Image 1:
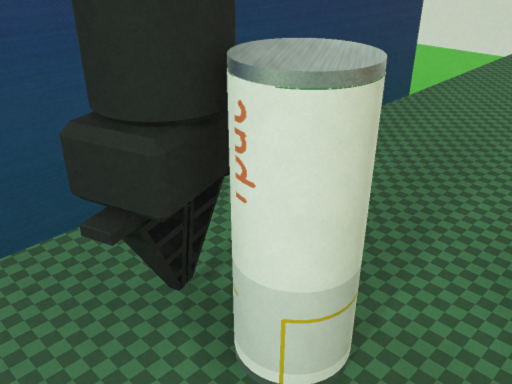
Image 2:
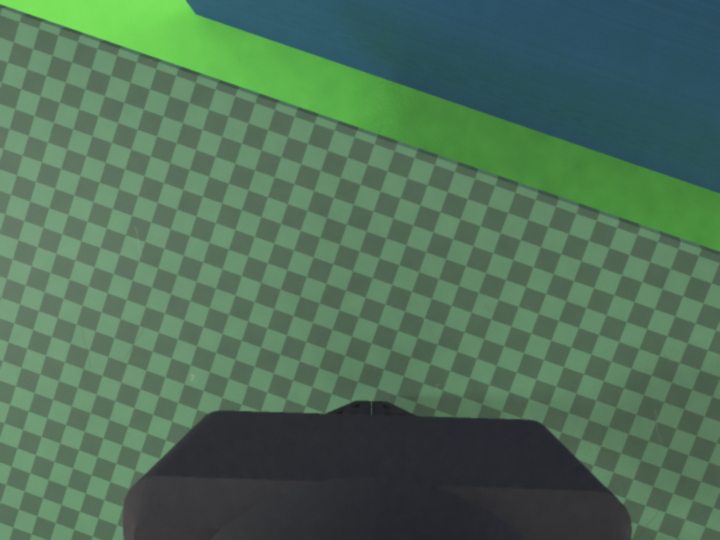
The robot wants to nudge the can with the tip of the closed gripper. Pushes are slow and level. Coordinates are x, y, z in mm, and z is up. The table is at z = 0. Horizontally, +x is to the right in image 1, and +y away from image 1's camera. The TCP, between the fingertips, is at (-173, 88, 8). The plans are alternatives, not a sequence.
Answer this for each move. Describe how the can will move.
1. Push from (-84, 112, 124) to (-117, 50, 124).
It starts to tip over.
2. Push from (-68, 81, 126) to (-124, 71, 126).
It starts to tip over.
